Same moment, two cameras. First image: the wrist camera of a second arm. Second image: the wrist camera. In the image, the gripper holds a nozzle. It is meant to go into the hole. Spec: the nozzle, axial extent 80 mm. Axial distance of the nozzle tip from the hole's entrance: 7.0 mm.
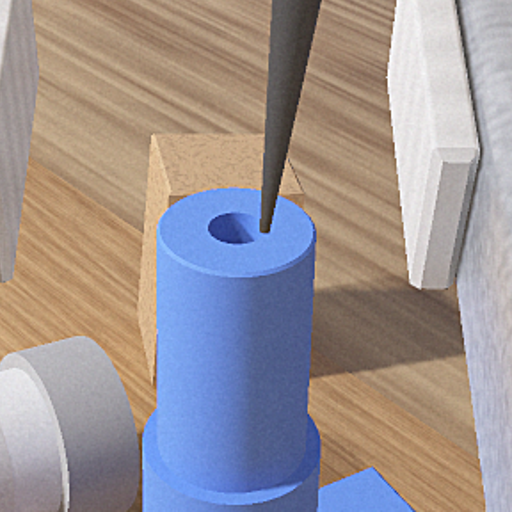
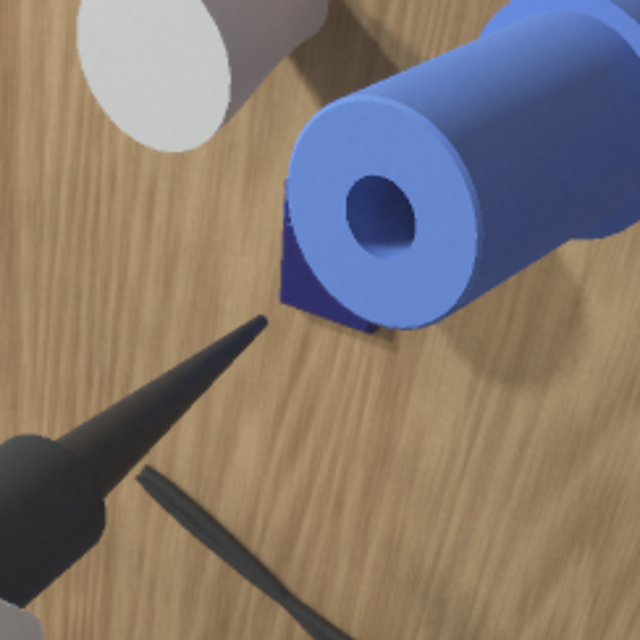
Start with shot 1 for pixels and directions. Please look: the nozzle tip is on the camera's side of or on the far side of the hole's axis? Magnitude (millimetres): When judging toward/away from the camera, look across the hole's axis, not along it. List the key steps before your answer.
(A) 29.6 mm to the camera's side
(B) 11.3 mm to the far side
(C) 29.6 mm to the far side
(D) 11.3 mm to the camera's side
Shot 1: tip at (264, 231), hole at (236, 228)
Shot 2: tip at (262, 321), hole at (380, 217)
Let g be the gap along the axis, d the offset away from shot 1's camera, and s the offset to the right in shot 1
s ≈ 3.4 mm
In shot 1 it looks -0.3 mm out along the axis: 0.84 g + 0.54 d - 0.01 s = -0.3
In shot 2 it looks 13.2 mm out along the axis: 0.62 g - 0.78 d + 0.03 s = 13.2
Solving: g = 6.9 mm, d = -11.3 mm
Final answer: D
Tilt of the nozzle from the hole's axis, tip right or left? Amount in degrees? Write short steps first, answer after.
Tip at (264, 231)
20 mm back along its center line: (286, 70)
If it were straight, that would be at (269, 77)
The difference has a component of 17.3 px right
At about 9.04 px/mm, that's 17.3 / 9.04 = 1.9 mm
Its tail end leans asin(1.9 / 20) = 5° that way, so its tip points left
Final answer: Left, 5°
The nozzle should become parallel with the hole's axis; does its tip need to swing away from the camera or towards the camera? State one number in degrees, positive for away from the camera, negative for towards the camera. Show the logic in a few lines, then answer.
If it were straight, the nozzle would be seen about 57° from end-on
It's seen about 64° from end-on
Its tail end leans 64 - 57 = 7° away from the camera, so its tip points towards the camera
Final answer: 7
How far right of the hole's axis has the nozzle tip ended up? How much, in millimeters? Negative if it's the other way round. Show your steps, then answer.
Tip at (264, 231), hole at (236, 228)
Gap along the axis ≈ 7.0 mm
Pushed straight in, it lands at (262, 281)
Its miss has a component of 27.9 px right
Scale that way ≈ 8.25 px/mm
Offset = 27.9 / 8.25 = 3.4 mm
Final answer: 3.4
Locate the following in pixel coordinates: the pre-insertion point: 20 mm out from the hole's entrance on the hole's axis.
(239, 85)
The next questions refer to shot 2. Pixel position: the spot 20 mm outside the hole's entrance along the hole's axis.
(238, 292)
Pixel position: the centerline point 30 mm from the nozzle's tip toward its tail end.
(74, 473)
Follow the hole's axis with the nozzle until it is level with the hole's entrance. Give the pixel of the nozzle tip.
(308, 295)
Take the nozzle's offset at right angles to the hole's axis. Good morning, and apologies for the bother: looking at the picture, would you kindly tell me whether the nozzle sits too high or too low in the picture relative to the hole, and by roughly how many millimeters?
Too low, by 2.8 mm
